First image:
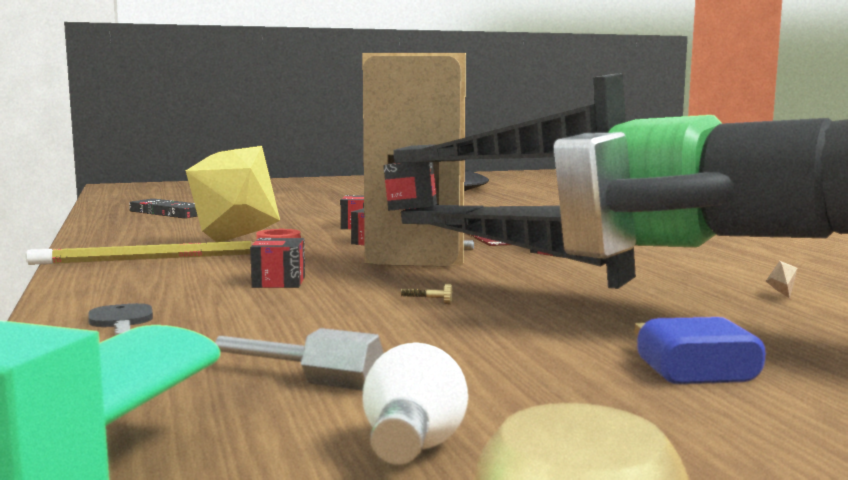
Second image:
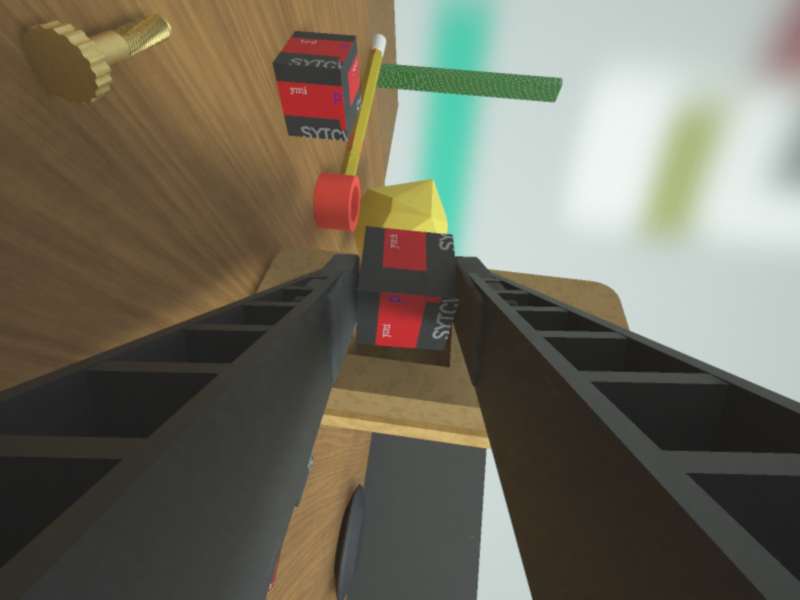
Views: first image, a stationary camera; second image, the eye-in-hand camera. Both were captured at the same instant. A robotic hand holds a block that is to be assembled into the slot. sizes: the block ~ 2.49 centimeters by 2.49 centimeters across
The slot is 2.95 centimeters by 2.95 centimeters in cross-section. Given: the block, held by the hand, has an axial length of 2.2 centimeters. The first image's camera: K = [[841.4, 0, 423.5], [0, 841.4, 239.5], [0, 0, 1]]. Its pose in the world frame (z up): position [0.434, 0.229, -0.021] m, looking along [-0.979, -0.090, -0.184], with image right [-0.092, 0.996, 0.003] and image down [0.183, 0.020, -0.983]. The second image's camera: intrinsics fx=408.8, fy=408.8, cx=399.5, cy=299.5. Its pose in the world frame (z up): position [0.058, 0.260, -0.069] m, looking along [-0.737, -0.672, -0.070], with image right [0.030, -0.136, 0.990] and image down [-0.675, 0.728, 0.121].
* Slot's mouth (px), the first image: (413, 180)
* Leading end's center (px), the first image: (412, 183)
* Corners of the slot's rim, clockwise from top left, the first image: (387, 154), (439, 155), (438, 206), (387, 206)
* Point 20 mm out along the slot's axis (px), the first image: (409, 184)
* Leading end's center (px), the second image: (400, 313)
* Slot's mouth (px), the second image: (404, 321)
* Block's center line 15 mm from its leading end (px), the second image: (406, 278)
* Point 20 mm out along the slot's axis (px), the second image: (407, 274)
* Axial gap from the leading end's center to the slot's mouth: 3.7 mm
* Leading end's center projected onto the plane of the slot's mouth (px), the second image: (400, 321)
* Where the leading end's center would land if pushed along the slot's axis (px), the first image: (413, 183)

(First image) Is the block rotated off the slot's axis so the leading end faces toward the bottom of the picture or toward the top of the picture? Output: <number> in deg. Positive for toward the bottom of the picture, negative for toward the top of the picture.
+4.3

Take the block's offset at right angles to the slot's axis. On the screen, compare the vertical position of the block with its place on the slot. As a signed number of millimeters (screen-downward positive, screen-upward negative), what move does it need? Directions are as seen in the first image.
-1.3 mm

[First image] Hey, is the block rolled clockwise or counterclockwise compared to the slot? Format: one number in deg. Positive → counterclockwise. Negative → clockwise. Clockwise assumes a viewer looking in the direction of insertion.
+6.5
